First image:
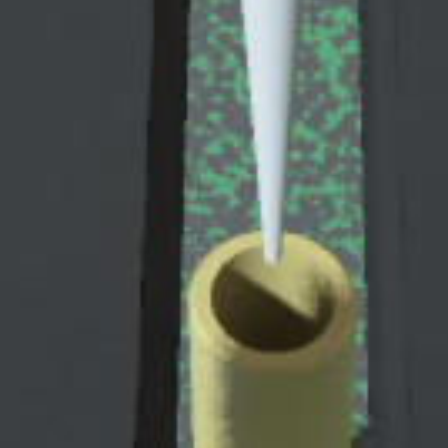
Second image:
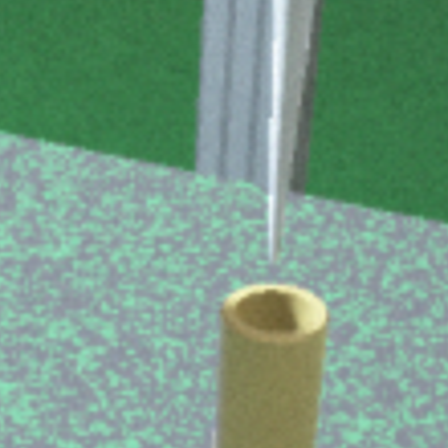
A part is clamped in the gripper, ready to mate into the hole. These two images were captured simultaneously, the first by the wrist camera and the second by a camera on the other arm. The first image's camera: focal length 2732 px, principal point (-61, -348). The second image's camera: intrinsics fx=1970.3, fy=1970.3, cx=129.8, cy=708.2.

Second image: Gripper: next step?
It's lined up and straight, so push it straight in.
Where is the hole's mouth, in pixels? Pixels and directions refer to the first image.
(272, 298)
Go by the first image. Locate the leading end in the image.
(273, 256)
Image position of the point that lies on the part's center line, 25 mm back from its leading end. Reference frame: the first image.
(273, 45)
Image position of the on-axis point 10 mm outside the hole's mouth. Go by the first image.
(273, 221)
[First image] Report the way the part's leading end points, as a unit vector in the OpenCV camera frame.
[0.08, 0.72, 0.69]
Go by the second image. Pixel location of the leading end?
(273, 259)
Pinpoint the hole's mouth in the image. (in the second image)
(275, 310)
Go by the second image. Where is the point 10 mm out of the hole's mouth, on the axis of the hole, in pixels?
(281, 232)
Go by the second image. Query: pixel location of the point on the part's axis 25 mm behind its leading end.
(291, 46)
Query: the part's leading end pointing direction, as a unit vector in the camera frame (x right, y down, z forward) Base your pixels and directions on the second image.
[-0.03, 0.74, 0.68]
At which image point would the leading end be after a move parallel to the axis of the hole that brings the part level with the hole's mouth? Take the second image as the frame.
(268, 312)
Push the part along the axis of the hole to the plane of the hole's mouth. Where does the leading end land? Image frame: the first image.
(272, 307)
